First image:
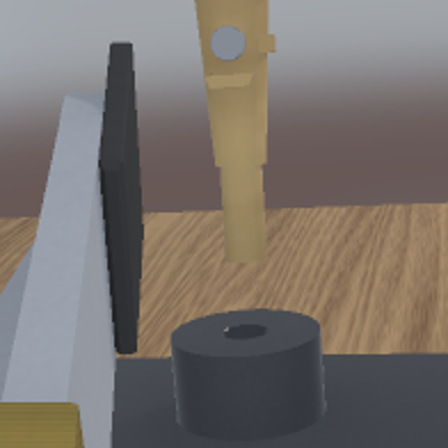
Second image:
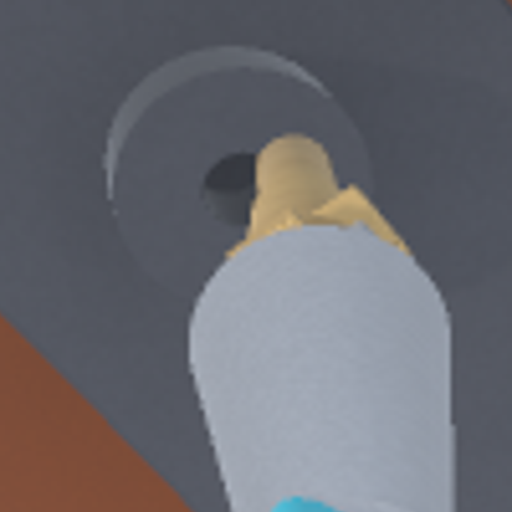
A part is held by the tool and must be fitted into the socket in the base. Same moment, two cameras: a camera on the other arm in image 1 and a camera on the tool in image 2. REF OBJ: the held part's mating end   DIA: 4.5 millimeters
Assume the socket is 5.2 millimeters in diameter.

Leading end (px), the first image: x=246, y=259
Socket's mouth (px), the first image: x=245, y=331
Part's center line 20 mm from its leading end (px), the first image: x=235, y=75
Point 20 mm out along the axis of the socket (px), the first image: x=231, y=158
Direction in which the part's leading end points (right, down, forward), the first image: [0.06, 0.99, 0.11]
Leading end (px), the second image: x=293, y=169
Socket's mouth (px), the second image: x=243, y=190
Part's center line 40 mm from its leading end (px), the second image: x=333, y=432
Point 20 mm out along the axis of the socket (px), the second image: x=281, y=266
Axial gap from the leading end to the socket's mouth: 0.94 cm
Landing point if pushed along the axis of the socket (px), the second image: x=274, y=140
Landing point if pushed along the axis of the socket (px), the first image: x=252, y=342

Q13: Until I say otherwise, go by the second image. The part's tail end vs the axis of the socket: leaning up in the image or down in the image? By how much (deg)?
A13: Down, 4 deg

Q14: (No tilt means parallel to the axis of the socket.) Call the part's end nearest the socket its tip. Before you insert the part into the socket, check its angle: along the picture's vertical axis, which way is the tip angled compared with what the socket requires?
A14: Up

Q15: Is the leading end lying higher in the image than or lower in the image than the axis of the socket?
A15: Higher

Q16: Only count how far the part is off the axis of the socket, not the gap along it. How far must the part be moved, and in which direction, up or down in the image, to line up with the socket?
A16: 3.5 mm down

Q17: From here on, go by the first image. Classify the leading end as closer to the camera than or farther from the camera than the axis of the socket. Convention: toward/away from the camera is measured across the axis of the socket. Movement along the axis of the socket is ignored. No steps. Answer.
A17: Closer

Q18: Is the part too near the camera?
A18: Yes
